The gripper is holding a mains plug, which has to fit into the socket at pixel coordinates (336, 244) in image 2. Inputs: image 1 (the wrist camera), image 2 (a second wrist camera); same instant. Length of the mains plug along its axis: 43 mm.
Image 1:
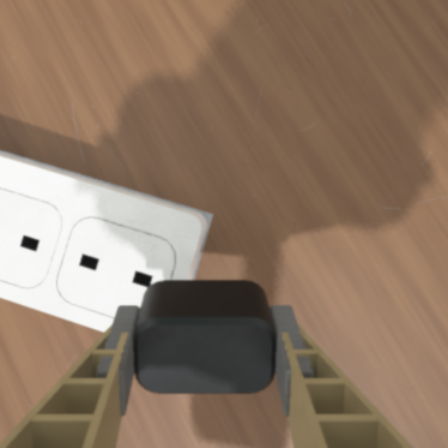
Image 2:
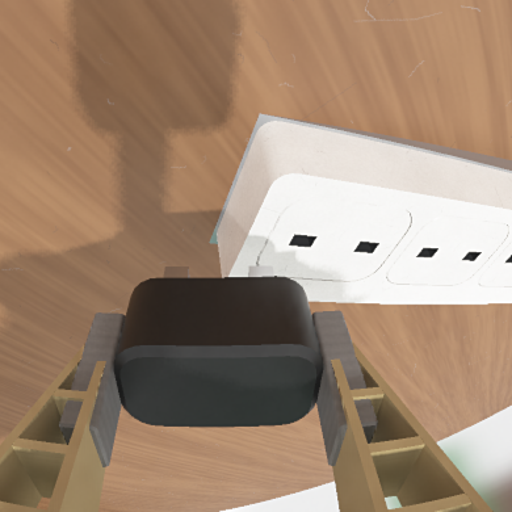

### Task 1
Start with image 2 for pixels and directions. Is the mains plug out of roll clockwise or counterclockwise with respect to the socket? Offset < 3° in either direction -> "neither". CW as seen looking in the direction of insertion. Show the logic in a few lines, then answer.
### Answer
Across its tip, its midline runs from [165, 271] to [271, 270]
Matched to the socket, that would run from [166, 260] to [269, 282]
So it's rolled about 16° counterclockwise
So: counterclockwise
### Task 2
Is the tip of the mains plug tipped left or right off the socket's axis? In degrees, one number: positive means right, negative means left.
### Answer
1
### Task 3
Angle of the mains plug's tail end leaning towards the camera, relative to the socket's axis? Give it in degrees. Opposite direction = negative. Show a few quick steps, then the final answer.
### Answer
If it were straight, the mains plug would be seen about 53° from end-on
It's seen about 35° from end-on
Its tail end leans 53 - 35 = 18° towards the camera, so its tip points away from the camera
So: 18
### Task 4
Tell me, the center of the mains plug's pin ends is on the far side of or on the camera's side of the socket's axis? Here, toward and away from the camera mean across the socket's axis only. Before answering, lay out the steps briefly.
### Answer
Image 2: tip at [218, 271], socket at [336, 244]
Image 1: tip at [204, 284], socket at [115, 270]
Let g be the gap along the axis, d the offset away from image 2's camera, and s the offset to the right in image 2
s ≈ -33.6 mm
In image 2 it looks -3.2 mm out along the axis: 0.8 g + 0.59 d + 0.09 s = -3.2
In image 1 it looks 19.9 mm across the axis (down is positive): -0.96 d - 0.27 s = 19.9
Solving: g = 8.1 mm, d = -11.3 mm
So: camera's side
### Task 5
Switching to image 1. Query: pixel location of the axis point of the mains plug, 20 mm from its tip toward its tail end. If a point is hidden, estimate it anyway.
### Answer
[204, 315]
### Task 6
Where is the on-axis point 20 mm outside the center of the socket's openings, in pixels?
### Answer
[99, 279]
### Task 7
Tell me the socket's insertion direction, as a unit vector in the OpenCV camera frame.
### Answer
[0.09, 0.08, 0.99]
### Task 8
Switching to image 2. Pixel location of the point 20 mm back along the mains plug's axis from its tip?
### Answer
[218, 320]
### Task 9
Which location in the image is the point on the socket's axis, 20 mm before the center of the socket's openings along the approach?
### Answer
[354, 300]
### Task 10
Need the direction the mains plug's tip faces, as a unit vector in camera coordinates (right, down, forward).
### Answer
[0.01, -0.39, 0.92]
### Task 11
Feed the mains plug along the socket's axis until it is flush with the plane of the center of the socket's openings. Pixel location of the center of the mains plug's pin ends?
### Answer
[216, 247]
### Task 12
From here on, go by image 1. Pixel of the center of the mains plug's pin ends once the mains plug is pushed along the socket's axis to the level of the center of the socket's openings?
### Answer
[206, 281]
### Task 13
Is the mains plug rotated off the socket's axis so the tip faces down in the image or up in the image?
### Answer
up
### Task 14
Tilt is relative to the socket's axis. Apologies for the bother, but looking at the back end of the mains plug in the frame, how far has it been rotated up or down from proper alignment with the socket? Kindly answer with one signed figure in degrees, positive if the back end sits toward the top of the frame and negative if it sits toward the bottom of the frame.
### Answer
-18°
